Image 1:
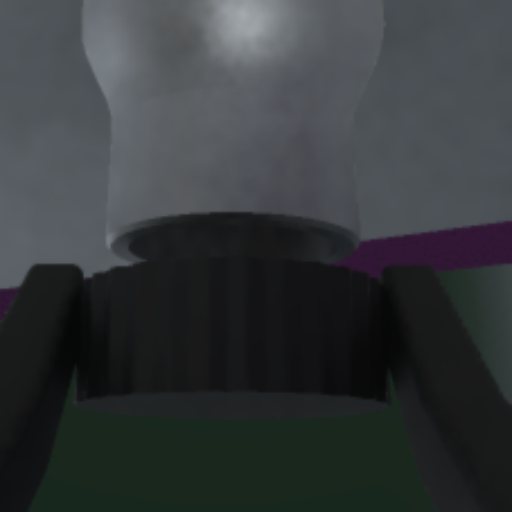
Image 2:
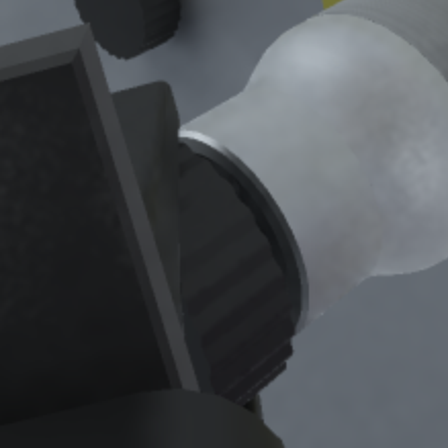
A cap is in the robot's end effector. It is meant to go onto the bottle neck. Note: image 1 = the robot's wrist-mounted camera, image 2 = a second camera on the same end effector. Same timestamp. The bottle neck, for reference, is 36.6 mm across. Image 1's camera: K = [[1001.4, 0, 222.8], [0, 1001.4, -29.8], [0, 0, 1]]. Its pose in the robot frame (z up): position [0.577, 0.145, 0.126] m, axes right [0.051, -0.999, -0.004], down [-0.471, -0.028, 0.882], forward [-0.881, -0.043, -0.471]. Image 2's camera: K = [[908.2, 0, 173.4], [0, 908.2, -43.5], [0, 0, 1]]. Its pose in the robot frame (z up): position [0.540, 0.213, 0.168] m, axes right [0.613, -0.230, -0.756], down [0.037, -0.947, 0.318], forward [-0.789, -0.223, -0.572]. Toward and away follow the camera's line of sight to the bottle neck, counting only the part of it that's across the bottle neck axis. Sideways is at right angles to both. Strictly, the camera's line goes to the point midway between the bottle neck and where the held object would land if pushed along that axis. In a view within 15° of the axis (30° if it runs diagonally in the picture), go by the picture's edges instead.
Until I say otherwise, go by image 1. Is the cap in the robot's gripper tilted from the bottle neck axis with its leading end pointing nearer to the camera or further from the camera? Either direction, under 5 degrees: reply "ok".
ok
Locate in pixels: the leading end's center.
[232, 289]
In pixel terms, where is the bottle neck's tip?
[232, 250]
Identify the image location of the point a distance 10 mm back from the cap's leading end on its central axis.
[232, 364]
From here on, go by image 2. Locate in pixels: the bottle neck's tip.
[219, 238]
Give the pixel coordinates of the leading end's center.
[194, 255]
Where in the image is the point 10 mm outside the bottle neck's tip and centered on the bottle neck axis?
[172, 270]
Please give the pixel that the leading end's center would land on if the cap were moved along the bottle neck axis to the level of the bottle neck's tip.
[219, 237]
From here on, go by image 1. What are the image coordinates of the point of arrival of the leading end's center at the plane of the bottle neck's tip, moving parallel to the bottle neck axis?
[232, 249]
